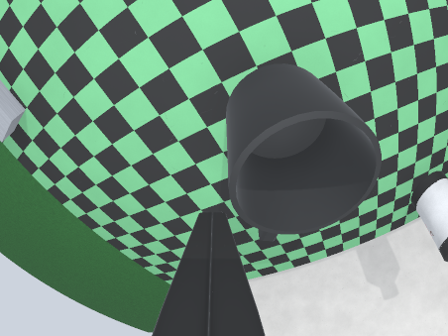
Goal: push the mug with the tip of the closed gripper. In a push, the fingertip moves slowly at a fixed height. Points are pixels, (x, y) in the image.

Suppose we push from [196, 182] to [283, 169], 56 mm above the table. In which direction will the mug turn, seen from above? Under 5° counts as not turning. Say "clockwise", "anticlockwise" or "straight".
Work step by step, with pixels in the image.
In the image, it goes mostly right.
The center of mass is at [287, 145]. Projected to the push's height, it's at [295, 166].
The push's line passes through the center of mass.
Pushing right, through the center of mass, slides it with almost no turn.
Answer: straight
